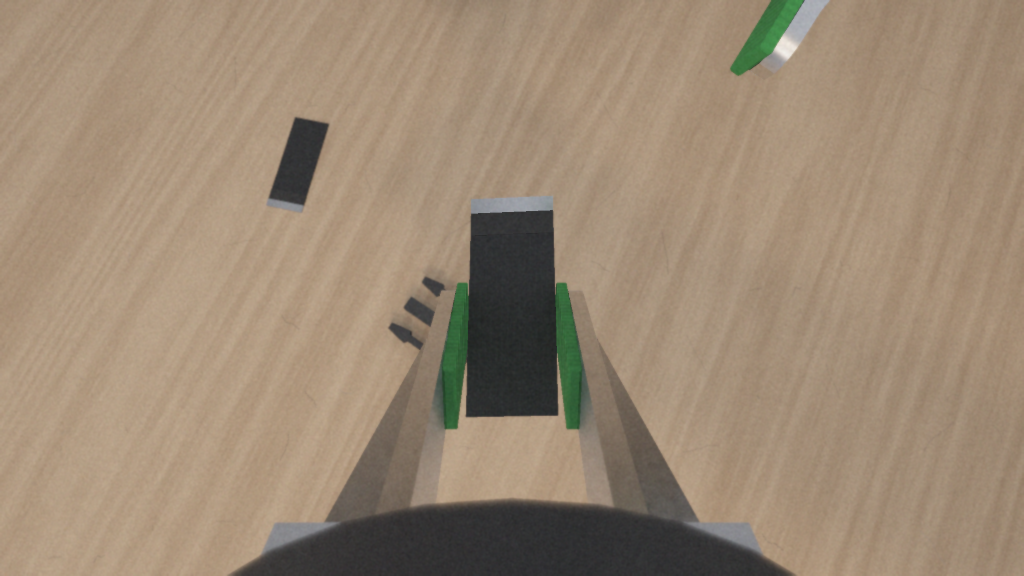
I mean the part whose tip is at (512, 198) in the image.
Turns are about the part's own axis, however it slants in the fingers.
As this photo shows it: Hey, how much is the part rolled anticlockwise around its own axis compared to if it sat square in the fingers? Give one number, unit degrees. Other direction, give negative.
+4.9
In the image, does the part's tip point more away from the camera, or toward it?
Away
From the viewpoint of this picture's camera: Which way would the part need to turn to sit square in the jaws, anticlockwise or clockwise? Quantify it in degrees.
4.9° clockwise
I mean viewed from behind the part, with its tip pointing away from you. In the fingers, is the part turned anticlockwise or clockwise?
Anticlockwise
